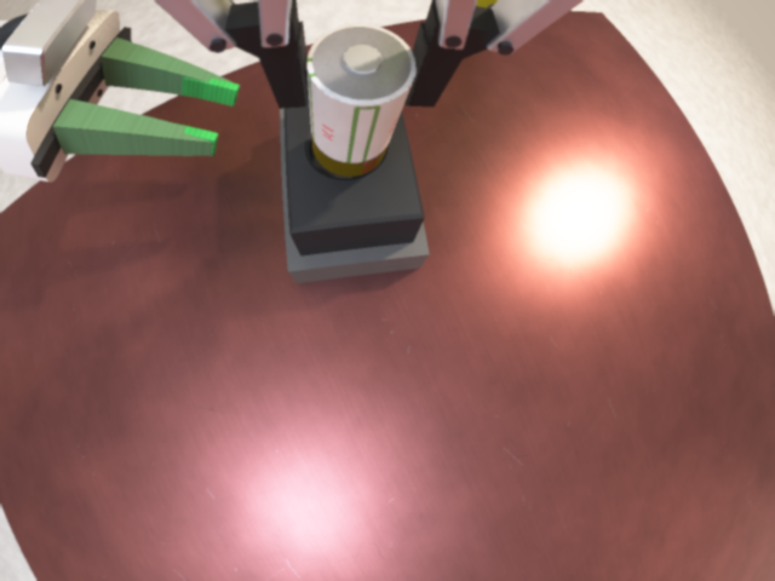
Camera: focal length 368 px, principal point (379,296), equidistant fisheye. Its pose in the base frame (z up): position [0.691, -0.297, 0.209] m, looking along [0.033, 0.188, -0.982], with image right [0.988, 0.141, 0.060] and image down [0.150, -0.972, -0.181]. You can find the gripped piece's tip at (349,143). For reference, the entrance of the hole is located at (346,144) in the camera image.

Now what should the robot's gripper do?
Tilt the gripped piece's tail end 4° left and 9° to the far side, pivoting on its bottom. Move the gripped piece 1.4 mm left and 3.4 mm to the far side. Then push it straight in.
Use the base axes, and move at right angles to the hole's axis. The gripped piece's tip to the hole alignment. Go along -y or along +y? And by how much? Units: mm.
3.1 mm +y
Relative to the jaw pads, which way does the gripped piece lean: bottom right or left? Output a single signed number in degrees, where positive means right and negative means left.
-2
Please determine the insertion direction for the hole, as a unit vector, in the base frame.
[0.00, 0.00, -1.00]
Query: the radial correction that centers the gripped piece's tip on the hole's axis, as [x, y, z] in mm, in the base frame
[-2.1, 3.1, 0.0]
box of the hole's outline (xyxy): [308, 115, 383, 176]
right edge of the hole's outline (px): (383,143)
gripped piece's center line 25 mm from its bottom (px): (353,116)
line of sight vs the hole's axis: 34°
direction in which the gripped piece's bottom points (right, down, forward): [-0.14, 0.03, 0.99]
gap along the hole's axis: 5.9 mm
